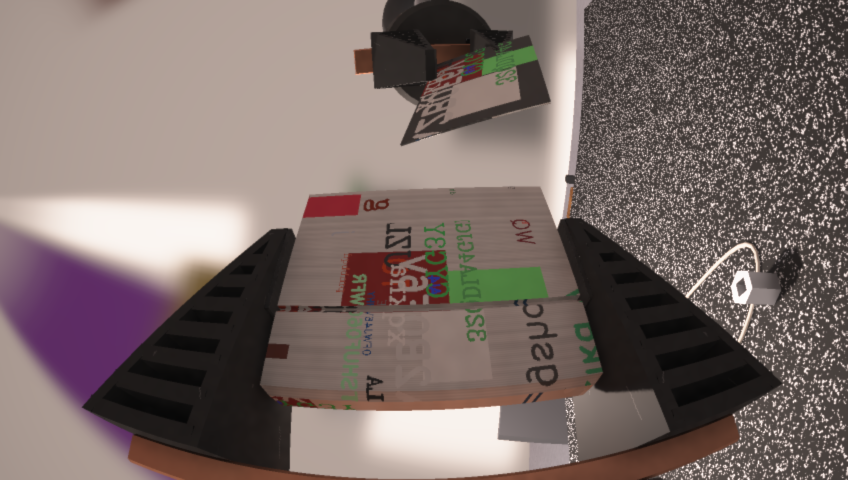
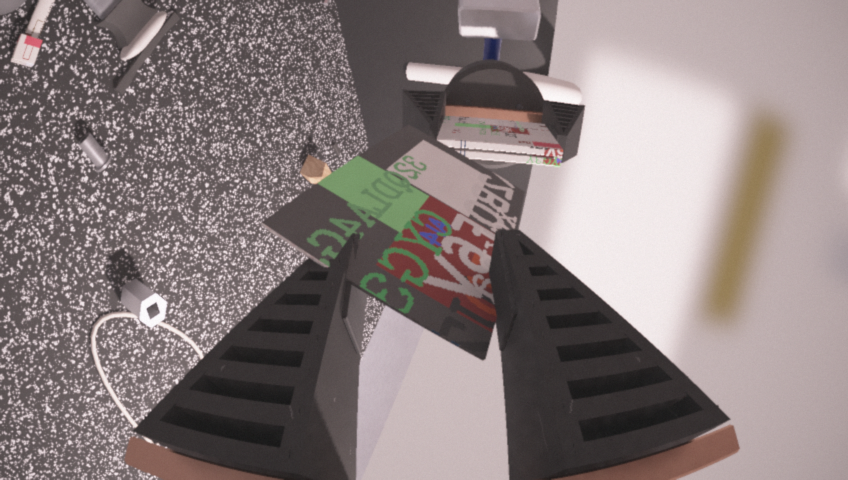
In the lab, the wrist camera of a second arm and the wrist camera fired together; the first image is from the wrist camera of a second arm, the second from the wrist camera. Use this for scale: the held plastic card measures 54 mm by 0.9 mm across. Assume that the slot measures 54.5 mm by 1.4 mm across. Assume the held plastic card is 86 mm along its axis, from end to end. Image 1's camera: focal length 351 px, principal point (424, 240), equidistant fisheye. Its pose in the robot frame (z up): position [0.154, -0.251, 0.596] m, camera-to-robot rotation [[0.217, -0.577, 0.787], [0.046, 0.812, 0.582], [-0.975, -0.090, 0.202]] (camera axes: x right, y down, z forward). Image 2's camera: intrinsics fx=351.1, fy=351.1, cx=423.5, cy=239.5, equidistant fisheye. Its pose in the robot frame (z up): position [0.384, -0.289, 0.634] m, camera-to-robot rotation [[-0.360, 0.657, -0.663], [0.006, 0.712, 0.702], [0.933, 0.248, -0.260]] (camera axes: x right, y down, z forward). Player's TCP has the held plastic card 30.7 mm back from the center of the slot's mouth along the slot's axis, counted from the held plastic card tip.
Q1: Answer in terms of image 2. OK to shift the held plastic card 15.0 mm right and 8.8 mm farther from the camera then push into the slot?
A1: Not yet. Swing the held plastic card's back end 11 degrees right and 2 degrees farther from the camera, pivoting on its tip. Turn it 24 degrees counterclockwise, as seen from its back end. Then make that move, and slide it straight in.
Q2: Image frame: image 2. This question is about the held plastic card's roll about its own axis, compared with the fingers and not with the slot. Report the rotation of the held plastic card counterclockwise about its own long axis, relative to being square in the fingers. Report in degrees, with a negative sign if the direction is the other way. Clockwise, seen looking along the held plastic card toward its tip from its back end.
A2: -26
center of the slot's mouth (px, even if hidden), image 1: (425, 200)
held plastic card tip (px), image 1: (471, 123)
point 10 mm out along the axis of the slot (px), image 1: (424, 178)
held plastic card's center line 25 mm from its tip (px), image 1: (475, 93)
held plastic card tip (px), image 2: (466, 157)
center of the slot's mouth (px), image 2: (500, 152)
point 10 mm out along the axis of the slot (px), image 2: (501, 159)
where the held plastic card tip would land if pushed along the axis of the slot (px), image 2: (468, 136)
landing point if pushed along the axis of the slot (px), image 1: (486, 179)
